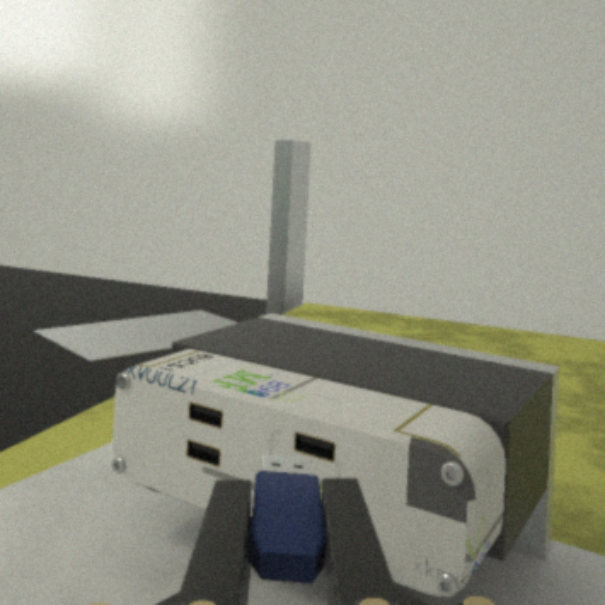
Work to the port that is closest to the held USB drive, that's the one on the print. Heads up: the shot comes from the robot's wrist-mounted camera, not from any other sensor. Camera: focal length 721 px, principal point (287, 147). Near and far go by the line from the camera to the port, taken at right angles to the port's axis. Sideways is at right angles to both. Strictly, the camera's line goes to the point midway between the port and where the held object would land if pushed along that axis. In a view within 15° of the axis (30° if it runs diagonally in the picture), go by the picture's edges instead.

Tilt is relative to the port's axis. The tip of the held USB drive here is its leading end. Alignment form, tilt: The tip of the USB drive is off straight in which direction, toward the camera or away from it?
The tip is off straight by 26° away from the camera.
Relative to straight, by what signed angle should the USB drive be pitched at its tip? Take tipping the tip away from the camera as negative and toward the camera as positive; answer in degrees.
+26°
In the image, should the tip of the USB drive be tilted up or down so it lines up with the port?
down
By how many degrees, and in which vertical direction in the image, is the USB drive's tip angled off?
20° up
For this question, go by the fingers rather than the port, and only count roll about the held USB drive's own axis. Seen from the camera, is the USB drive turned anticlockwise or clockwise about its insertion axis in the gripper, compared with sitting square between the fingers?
Clockwise
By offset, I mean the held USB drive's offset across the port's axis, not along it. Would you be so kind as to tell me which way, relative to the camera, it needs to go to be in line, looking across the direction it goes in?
Away from the camera
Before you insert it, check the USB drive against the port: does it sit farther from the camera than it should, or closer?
Closer
